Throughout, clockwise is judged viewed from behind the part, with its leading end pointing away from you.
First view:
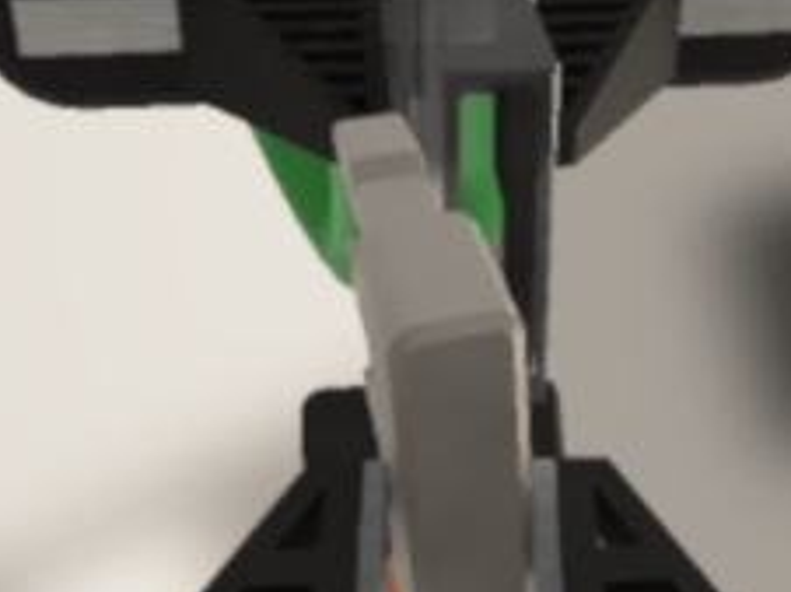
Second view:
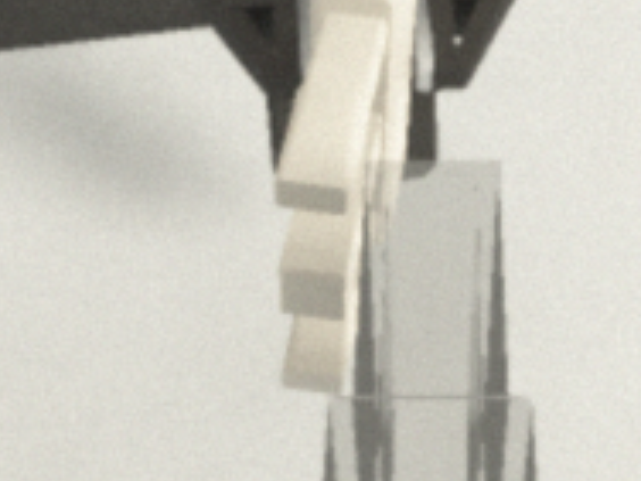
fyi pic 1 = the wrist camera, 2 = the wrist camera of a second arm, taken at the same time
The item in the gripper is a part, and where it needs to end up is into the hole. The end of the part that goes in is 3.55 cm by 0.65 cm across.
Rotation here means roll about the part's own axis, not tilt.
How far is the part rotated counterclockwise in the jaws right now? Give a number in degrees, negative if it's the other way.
4

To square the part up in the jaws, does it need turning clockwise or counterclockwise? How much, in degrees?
4° clockwise
